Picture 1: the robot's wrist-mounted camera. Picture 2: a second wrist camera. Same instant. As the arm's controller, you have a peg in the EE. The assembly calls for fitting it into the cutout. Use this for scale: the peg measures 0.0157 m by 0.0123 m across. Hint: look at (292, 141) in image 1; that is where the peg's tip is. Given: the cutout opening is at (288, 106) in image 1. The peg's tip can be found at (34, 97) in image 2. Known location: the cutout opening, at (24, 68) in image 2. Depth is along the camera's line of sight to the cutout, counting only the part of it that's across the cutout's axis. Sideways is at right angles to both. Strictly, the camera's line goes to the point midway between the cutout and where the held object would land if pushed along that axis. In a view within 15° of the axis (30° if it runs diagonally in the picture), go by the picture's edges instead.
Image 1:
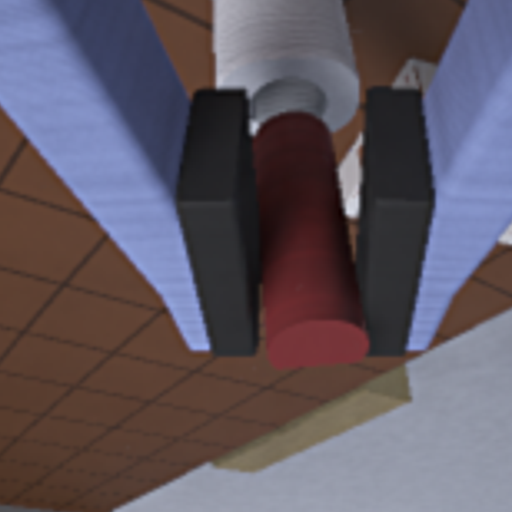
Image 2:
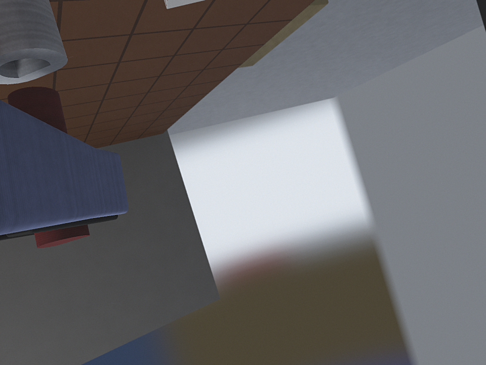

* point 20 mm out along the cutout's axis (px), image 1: (296, 180)
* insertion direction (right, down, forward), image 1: [-0.10, -0.92, 0.38]
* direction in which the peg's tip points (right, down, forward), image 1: [-0.10, -0.85, 0.52]
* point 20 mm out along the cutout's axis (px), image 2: (42, 125)
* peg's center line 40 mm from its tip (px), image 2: (58, 211)
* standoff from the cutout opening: 10 mm
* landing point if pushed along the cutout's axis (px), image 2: (25, 68)
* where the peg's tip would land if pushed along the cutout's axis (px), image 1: (288, 106)

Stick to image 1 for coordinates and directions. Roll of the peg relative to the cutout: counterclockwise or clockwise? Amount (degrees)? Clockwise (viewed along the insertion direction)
counterclockwise, 2°

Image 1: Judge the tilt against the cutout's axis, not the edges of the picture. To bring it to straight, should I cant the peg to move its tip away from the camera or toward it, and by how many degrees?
Tip toward the camera, 9°

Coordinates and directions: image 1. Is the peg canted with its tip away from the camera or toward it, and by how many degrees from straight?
Tip away from the camera, 9°

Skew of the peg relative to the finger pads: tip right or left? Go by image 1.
left
